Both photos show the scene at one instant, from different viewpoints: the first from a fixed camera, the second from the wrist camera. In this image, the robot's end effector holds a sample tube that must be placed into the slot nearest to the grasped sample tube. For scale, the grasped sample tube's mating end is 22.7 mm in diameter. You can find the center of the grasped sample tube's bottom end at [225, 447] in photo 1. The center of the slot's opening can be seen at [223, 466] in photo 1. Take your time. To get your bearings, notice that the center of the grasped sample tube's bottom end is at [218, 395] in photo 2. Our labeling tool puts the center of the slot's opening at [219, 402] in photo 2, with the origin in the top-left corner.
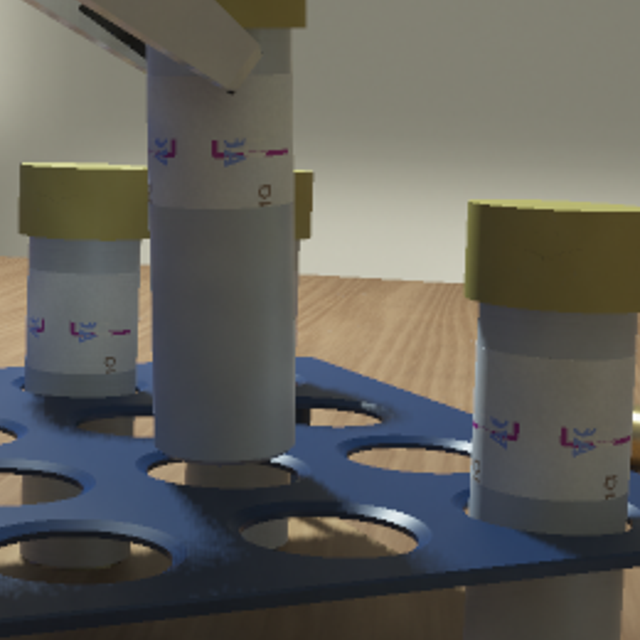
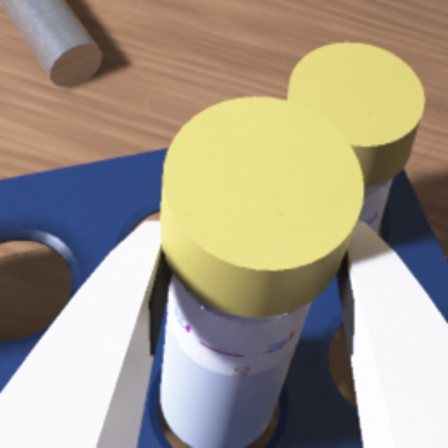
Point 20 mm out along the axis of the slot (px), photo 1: [227, 341]
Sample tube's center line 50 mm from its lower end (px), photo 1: [220, 135]
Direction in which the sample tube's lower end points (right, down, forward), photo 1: [0.01, 0.99, 0.11]
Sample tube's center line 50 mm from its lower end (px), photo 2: [242, 280]
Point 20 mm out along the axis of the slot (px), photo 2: [222, 357]
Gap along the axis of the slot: 3.0 mm
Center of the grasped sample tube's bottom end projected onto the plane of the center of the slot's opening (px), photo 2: [217, 401]
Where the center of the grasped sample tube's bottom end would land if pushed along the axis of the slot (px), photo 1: [224, 465]
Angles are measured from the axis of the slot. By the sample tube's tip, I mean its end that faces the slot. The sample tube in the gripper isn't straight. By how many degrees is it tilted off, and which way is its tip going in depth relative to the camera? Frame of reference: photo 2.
3°, tip away from the camera
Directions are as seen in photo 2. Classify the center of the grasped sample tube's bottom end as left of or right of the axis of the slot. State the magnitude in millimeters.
Left, 0.3 mm
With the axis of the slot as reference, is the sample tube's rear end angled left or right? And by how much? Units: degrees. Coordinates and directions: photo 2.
Right, 3°
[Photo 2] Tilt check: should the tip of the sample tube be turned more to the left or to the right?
right
